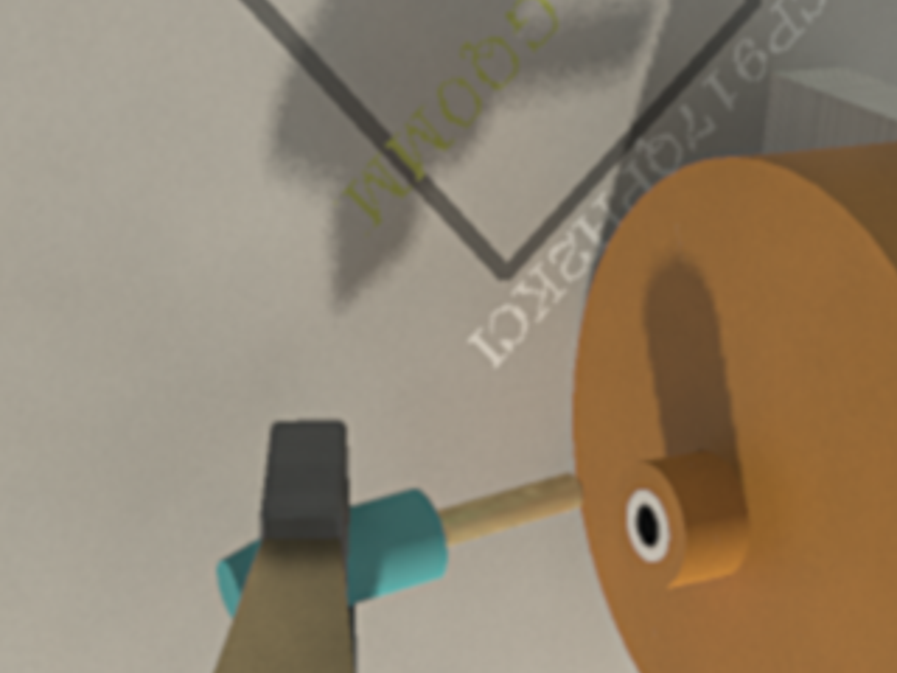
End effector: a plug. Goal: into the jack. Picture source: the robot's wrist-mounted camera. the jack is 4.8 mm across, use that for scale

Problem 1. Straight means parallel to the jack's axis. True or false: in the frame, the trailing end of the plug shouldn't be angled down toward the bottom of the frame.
True
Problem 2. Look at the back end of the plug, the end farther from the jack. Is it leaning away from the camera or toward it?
Away
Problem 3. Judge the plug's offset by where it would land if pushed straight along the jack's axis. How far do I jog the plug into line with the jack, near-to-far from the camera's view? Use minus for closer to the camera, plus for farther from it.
-4.6 mm
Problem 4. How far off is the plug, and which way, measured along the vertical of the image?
5.2 mm toward the top
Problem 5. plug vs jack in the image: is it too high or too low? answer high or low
high
